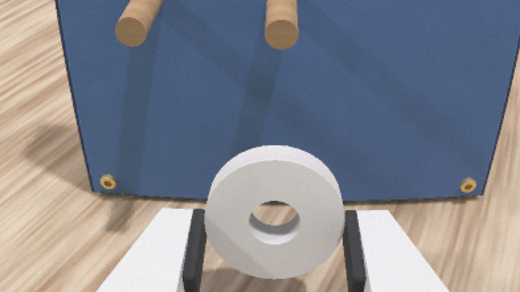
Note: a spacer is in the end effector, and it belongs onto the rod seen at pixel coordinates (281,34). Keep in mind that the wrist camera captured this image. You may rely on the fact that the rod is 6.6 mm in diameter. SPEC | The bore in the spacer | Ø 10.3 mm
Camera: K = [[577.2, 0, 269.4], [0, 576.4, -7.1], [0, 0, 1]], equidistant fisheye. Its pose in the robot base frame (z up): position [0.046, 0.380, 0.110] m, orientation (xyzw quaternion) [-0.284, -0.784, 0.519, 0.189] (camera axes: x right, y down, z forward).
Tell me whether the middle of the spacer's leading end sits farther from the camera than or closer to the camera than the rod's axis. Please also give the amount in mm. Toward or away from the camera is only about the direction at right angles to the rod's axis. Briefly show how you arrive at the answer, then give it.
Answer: Leading end at (274, 204), rod at (281, 34)
Gap along the axis ≈ 11.5 mm
Pushed straight on, it lands at (275, 170)
Its miss has a component of 135.6 px farther from the camera
Scale that way ≈ 3.89 px/mm
Offset = 135.6 / 3.89 = 34.9 mm
So: 34.9 mm farther
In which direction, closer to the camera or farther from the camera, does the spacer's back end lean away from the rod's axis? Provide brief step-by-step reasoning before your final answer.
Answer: If it were straight, the spacer would be seen about 44° from end-on
It's seen about 28° from end-on
Its back end leans 44 - 28 = 16° closer to the camera, so its leading end points farther from the camera
So: closer
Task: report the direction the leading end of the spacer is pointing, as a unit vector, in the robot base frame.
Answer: [-0.63, -0.73, -0.27]
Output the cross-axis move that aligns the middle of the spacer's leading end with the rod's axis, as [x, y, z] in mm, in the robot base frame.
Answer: [-0.7, 0.6, 34.9]
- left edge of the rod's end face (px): (264, 34)
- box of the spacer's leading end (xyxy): [209, 145, 340, 258]
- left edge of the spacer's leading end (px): (208, 202)
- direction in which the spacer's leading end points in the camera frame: [0.02, -0.12, 0.99]
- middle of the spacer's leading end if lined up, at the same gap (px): (281, 63)
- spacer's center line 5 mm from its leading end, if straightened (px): (274, 221)
